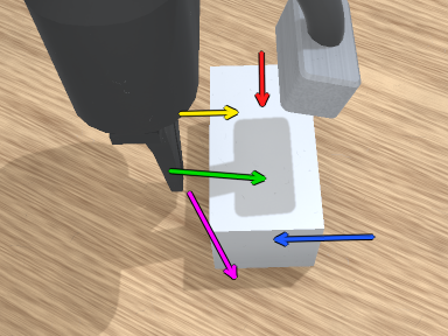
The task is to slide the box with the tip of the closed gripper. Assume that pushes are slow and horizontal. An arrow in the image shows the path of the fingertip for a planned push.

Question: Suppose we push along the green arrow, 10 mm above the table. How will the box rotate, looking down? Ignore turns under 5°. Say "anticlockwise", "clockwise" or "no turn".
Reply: no turn

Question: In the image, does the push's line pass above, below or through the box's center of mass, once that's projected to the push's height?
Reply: Through it

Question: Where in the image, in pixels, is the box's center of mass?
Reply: [261, 165]

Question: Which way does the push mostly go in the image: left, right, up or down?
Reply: right

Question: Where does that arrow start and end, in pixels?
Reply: From [170, 171] to [263, 178]
